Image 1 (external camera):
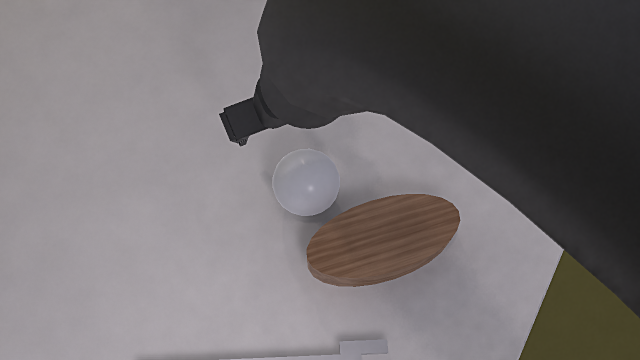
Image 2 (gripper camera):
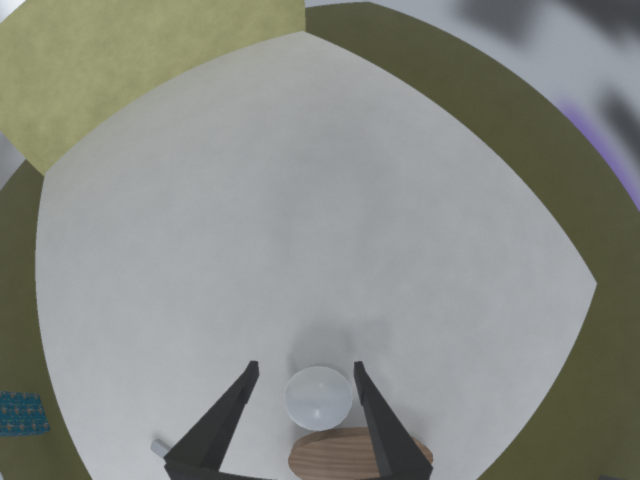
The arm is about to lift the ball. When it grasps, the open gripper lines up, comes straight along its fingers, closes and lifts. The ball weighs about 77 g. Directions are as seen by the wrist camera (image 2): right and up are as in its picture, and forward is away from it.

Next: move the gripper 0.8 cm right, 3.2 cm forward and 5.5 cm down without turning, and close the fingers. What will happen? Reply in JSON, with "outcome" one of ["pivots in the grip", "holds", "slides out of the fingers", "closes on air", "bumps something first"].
{"outcome": "holds"}

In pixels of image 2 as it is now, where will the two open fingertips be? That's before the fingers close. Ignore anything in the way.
(281, 403) and (355, 402)

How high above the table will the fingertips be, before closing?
4.0 cm
